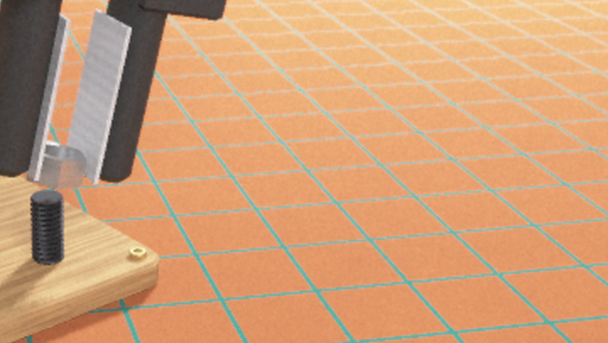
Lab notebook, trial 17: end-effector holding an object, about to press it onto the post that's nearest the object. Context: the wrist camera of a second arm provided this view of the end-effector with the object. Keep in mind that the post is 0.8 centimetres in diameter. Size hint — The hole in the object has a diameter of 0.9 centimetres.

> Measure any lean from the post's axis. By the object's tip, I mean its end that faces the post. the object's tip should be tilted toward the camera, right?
no
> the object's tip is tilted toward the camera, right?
yes
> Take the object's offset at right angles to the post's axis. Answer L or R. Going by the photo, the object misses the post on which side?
R
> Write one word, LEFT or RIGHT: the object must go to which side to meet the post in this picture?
LEFT
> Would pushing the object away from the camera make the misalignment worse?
No
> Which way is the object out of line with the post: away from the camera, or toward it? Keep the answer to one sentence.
It is out of line toward the camera.
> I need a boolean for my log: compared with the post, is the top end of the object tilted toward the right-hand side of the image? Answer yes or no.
yes
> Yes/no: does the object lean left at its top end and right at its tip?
no
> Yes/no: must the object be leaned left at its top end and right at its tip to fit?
yes
